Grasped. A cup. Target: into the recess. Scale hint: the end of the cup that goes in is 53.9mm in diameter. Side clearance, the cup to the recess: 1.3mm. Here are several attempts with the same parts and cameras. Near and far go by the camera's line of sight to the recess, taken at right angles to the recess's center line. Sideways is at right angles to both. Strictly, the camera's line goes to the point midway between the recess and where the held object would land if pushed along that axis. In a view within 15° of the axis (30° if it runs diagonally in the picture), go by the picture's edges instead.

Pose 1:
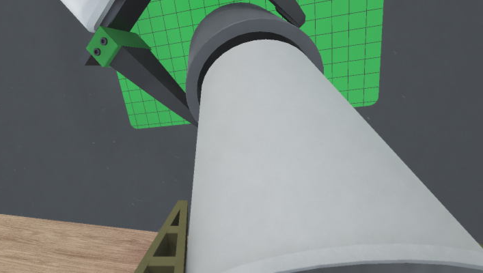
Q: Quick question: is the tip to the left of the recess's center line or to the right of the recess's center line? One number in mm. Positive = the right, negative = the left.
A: 0.7
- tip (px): (257, 93)
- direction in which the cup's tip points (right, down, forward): [0.01, -0.61, 0.79]

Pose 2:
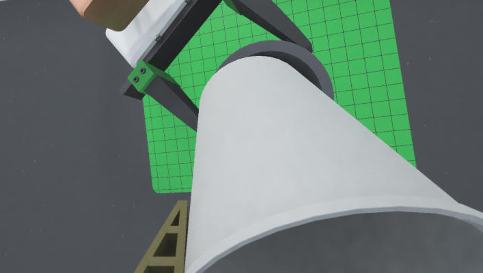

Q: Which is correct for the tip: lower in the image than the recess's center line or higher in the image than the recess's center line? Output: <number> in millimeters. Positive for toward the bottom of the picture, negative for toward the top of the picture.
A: 0.8

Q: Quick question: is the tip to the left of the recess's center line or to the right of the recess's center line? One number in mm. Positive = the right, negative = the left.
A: -9.7
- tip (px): (252, 108)
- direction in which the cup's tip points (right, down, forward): [0.00, -0.49, 0.87]
